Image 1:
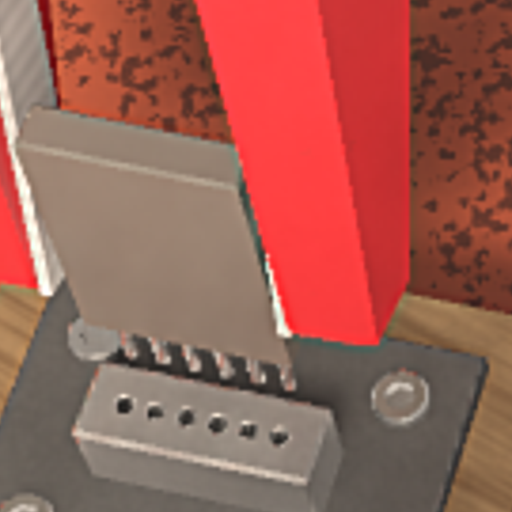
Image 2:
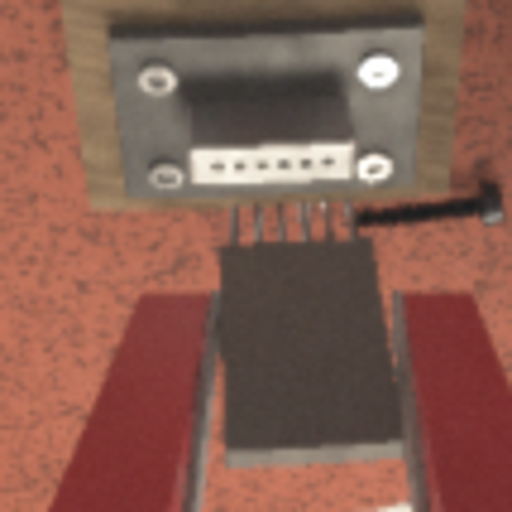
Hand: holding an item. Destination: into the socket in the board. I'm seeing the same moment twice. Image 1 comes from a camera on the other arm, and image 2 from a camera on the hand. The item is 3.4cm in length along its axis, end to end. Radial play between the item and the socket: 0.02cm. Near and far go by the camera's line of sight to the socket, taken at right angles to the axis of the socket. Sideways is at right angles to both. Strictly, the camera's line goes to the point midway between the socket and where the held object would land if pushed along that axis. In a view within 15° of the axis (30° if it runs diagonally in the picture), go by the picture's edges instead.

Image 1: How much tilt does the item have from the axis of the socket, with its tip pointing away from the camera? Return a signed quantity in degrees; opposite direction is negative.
-1
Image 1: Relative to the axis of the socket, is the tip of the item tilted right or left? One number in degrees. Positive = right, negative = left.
-1
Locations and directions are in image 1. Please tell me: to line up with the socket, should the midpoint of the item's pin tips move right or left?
Left
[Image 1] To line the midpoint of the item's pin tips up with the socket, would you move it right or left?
Left
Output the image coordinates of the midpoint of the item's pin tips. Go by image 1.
(211, 368)
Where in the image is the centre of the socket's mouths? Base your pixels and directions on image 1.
(201, 420)
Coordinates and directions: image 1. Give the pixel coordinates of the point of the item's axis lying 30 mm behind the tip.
(143, 173)
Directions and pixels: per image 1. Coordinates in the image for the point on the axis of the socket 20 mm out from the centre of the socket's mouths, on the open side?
(157, 307)
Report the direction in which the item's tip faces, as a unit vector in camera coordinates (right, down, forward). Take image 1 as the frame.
[-0.03, 0.59, 0.81]
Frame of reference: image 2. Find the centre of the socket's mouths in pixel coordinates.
(273, 165)
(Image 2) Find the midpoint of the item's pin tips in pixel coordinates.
(291, 204)
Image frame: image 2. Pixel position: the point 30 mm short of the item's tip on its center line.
(311, 423)
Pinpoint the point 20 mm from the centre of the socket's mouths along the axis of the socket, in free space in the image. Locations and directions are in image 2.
(284, 296)
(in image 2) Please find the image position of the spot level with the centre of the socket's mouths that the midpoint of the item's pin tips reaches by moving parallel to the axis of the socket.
(287, 157)
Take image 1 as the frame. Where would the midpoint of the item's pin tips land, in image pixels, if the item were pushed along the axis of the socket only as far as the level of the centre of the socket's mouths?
(226, 410)
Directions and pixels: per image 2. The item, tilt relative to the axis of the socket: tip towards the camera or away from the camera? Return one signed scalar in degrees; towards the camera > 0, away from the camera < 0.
-2
